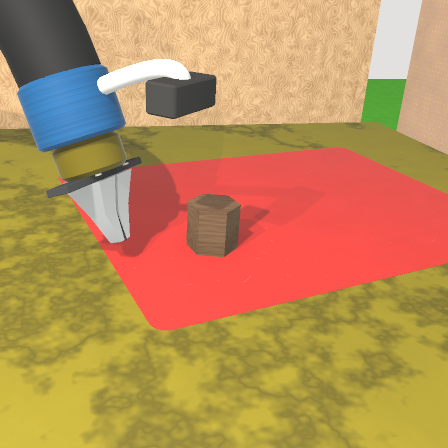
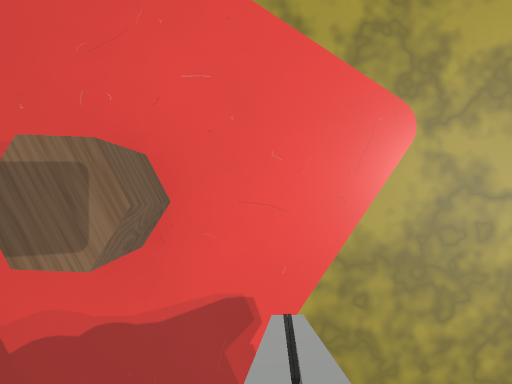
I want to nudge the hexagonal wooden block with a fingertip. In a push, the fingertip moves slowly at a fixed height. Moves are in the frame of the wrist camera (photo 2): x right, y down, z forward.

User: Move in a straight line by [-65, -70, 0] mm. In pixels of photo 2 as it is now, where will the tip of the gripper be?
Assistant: [117, 143]

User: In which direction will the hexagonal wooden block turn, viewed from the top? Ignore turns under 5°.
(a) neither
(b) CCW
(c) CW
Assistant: b
